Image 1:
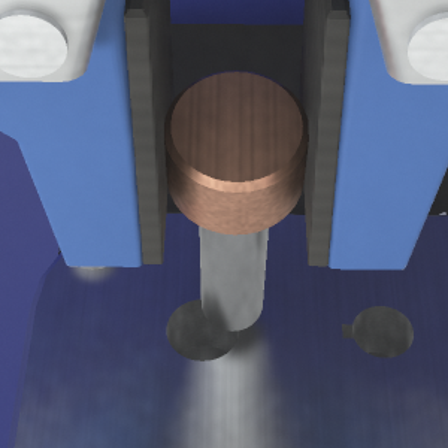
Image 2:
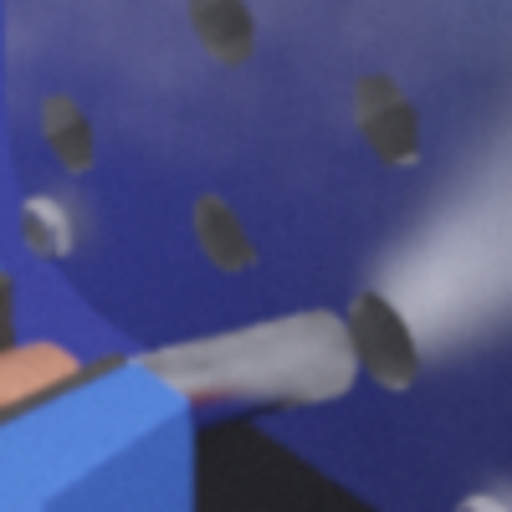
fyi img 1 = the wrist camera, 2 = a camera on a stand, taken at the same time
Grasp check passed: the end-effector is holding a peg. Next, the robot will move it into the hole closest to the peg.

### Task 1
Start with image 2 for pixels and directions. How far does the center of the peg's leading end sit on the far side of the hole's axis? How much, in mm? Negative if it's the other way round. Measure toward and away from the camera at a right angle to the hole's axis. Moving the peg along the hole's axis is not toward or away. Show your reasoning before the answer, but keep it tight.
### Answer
Image 2: leading end at (326, 352), hole at (382, 340)
Image 1: leading end at (232, 302), hole at (203, 329)
Let g be the gap along the axis, d the offset away from image 2's camera, and s the offset downward in image 2
s ≈ -0.8 mm
In image 2 it looks 3.5 mm out along the axis: 0.84 g + 0.55 d = 3.5
In image 1 it looks 2.7 mm across the axis (right is positive): 0.77 d - 0.64 s = 2.7
Solving: g = 2.3 mm, d = 2.8 mm
So: 2.8

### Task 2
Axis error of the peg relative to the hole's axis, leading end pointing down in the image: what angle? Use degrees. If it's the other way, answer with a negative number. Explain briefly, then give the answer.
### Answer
Leading end at (326, 352)
10 mm back along its center line: (206, 384)
If it were straight, that would be at (205, 410)
The difference has a component of 22.6 px up in the image
At about 16.06 px/mm, that's 22.6 / 16.06 = 1.4 mm
Its back end leans asin(1.4 / 10) = 8° that way, so its leading end points down in the image
So: 8

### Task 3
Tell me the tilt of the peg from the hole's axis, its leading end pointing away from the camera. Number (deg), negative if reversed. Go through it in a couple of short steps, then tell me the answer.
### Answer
Leading end at (326, 352)
10 mm back along its center line: (206, 384)
If it were straight, that would be at (205, 410)
The difference has a component of 9.5 px towards the camera
At about 8.33 px/mm, that's 9.5 / 8.33 = 1.1 mm
Its back end leans asin(1.1 / 10) = 6° that way, so its leading end points away from the camera
So: 6
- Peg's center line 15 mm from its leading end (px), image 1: (234, 220)
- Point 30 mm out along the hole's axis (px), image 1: (196, 90)
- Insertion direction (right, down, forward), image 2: [0.80, -0.33, 0.50]
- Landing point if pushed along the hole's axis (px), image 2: (355, 339)
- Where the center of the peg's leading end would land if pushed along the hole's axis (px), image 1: (232, 317)
